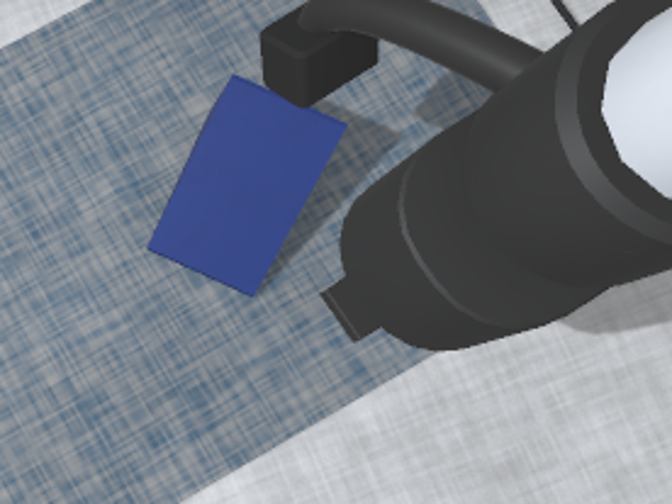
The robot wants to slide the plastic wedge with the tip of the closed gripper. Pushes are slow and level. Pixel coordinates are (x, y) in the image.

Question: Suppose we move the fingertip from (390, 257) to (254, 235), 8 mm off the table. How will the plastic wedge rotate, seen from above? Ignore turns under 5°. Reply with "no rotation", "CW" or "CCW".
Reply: CW

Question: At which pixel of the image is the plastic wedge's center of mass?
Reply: (247, 173)

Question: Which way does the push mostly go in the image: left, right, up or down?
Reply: left
